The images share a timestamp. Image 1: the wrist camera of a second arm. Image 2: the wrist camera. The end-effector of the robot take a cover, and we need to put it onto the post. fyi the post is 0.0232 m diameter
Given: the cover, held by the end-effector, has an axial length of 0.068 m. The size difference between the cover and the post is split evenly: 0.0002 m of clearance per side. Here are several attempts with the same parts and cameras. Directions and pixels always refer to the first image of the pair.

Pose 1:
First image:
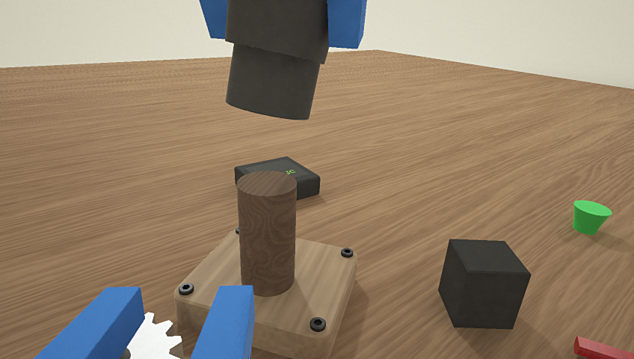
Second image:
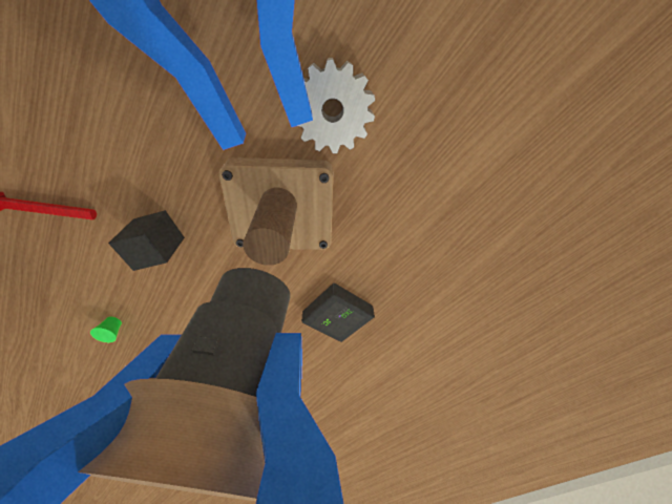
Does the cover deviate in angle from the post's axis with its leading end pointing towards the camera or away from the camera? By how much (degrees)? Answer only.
Towards, 7.3 deg
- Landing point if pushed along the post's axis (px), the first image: x=268, y=180

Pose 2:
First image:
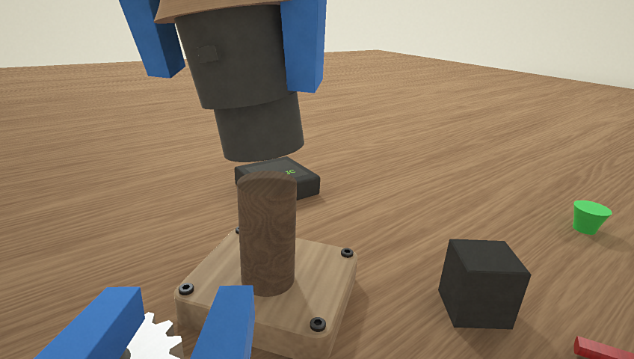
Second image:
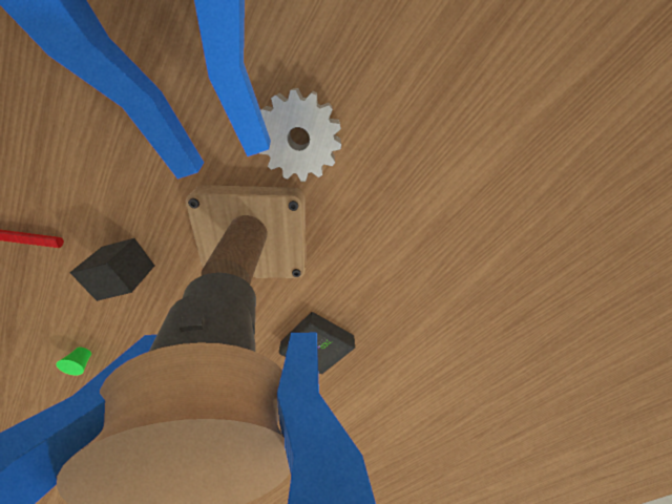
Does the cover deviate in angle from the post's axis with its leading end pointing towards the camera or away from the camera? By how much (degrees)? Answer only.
Towards, 4.9 deg
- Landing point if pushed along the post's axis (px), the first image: x=264, y=180

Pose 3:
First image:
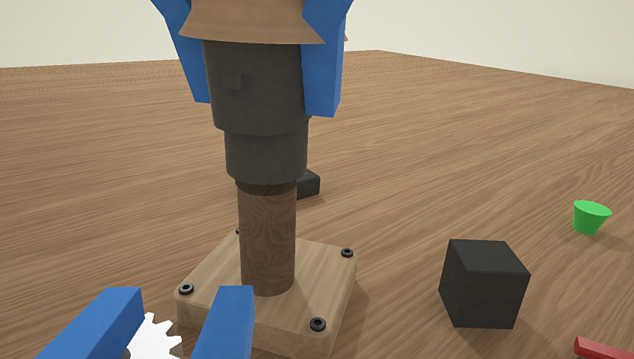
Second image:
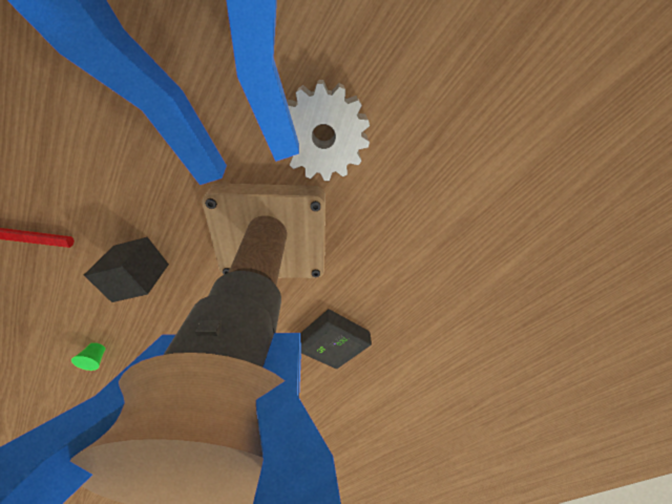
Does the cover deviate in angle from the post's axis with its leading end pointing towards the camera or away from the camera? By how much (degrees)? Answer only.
0.0 deg
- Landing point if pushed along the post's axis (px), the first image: x=267, y=182

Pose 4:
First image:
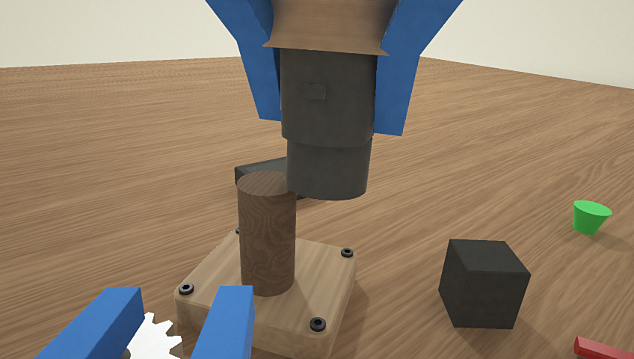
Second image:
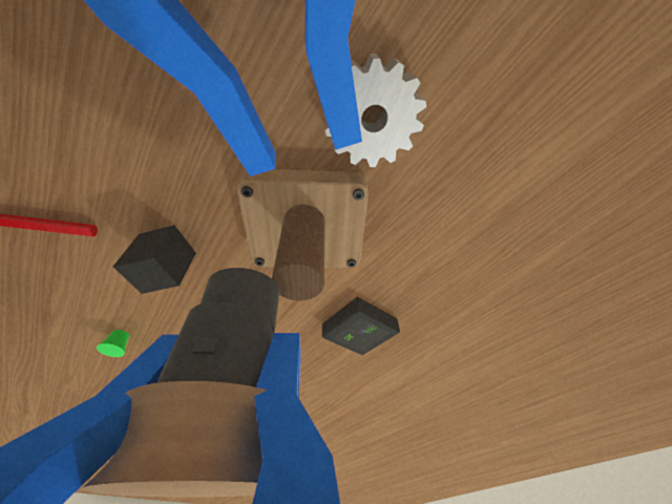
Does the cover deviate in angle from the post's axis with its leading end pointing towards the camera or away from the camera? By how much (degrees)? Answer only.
Towards, 6.4 deg
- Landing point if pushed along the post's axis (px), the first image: x=325, y=190

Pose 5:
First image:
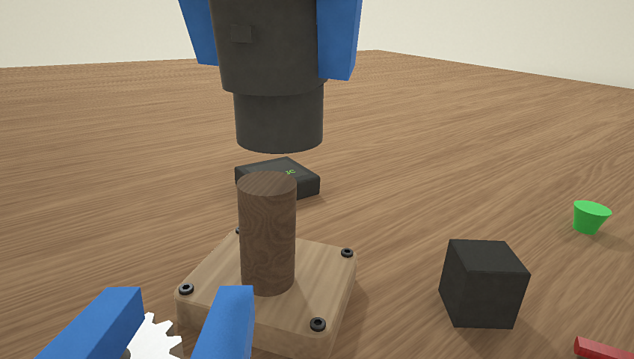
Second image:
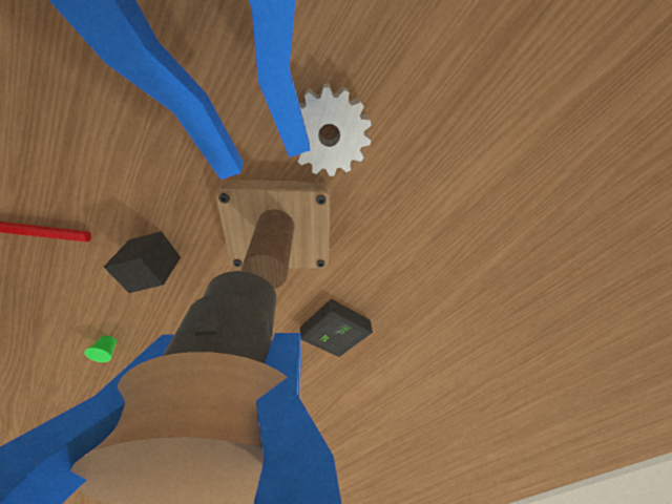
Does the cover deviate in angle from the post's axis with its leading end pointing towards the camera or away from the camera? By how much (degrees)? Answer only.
Towards, 0.6 deg
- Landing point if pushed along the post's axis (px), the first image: x=279, y=188
